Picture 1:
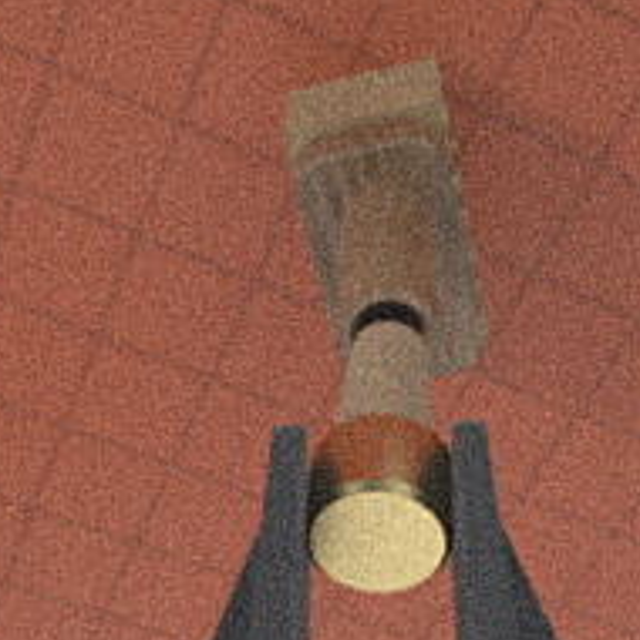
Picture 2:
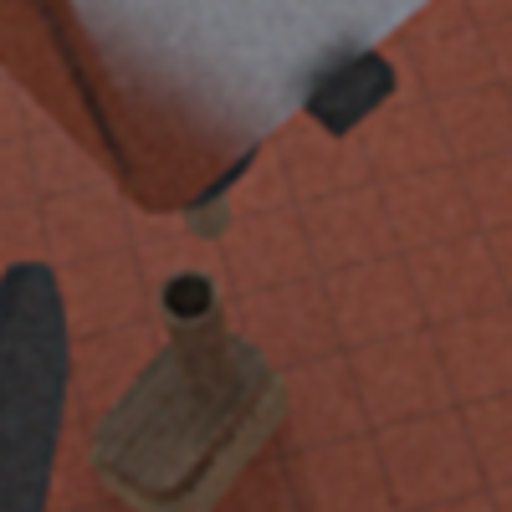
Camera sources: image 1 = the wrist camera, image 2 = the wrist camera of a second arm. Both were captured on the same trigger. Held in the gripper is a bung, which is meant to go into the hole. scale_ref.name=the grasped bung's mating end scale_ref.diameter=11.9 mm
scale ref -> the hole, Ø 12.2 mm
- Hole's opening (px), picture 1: (389, 335)
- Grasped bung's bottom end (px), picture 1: (389, 353)
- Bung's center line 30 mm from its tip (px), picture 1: (380, 499)
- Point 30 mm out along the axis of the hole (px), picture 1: (393, 446)
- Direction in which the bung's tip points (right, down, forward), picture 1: [0.07, -0.64, 0.77]
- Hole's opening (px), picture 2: (188, 296)
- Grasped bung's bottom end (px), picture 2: (209, 220)
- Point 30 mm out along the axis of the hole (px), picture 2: (171, 232)
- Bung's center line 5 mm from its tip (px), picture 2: (205, 208)
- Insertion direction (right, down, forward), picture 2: [0.00, 0.44, 0.90]
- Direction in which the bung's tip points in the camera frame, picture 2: [0.08, 0.44, 0.89]
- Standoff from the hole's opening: 23 mm
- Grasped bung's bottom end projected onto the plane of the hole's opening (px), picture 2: (219, 269)
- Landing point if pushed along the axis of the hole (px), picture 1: (386, 275)

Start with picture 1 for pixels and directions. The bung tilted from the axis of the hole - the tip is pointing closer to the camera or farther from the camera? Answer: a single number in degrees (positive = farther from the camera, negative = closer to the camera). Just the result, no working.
-3

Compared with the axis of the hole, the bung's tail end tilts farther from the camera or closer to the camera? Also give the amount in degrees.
Farther, 3°

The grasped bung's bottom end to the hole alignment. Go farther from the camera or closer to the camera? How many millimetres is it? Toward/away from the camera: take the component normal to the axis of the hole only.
Farther, 10 mm

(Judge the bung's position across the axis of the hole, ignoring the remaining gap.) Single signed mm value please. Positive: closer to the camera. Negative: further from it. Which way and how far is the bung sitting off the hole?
10
